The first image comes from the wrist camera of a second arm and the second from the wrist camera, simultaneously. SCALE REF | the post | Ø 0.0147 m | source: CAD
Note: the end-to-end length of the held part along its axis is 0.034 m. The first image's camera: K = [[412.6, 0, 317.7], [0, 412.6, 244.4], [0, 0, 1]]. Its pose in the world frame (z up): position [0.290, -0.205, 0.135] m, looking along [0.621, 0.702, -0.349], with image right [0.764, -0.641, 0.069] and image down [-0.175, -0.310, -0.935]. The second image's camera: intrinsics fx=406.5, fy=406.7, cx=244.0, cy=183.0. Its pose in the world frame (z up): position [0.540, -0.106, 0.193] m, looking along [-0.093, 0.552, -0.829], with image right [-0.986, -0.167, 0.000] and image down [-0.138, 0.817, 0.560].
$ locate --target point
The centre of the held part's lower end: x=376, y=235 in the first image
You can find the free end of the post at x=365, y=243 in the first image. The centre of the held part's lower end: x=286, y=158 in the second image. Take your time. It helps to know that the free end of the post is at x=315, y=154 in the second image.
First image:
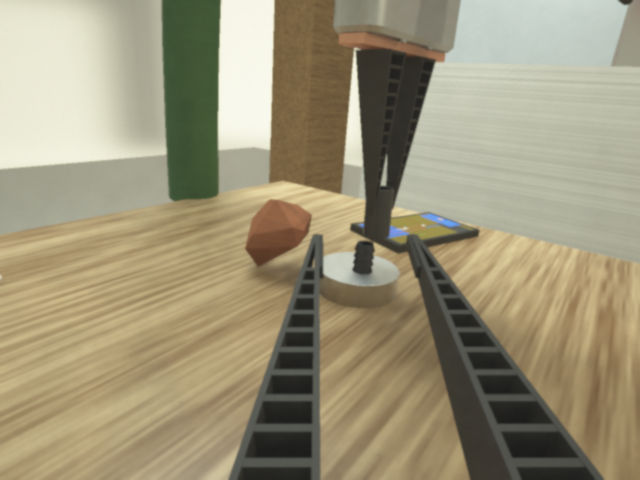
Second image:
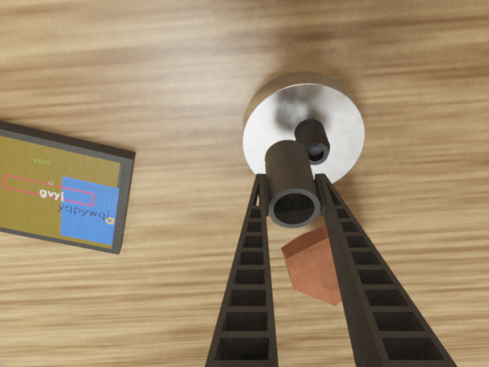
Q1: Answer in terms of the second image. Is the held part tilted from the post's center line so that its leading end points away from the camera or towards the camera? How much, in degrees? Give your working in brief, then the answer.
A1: Leading end at x=286, y=158
30 mm back along its center line: x=292, y=201
If it were straight, that would be at x=293, y=198
The difference has a component of 2.8 px away from the camera
At about 2.15 px/mm, that's 2.8 / 2.15 = 1.3 mm
Its rear end leans asin(1.3 / 30) = 2° that way, so its leading end points towards the camera
Answer: towards, 2°

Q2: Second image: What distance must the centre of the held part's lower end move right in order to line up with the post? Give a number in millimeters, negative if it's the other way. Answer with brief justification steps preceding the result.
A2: Leading end at x=286, y=158, post at x=315, y=154
Gap along the axis ≈ 3.1 mm
Pushed straight on, it lands at x=285, y=154
Its miss has a component of 29.3 px left
Scale that way ≈ 2.3 px/mm
Offset = 29.3 / 2.3 = 12.7 mm
Answer: 12.7

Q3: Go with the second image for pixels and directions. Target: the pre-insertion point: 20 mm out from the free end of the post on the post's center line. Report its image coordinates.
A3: x=322, y=179

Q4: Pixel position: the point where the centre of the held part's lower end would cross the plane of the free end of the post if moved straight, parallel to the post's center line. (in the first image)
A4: x=375, y=239

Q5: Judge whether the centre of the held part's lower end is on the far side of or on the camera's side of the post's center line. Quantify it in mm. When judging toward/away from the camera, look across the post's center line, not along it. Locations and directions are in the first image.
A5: far side, 11.3 mm
